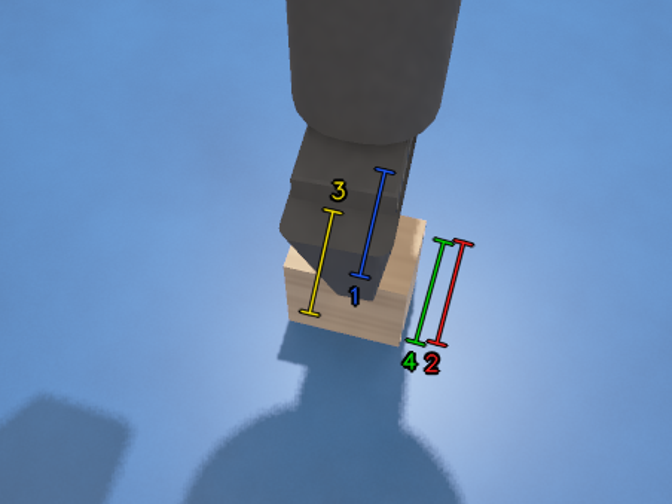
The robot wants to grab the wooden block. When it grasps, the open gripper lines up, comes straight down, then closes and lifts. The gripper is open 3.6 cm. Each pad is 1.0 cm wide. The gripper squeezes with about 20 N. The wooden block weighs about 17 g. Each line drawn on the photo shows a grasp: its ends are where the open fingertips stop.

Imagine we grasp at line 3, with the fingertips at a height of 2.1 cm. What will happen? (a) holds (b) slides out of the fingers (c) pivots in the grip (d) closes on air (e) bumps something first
a
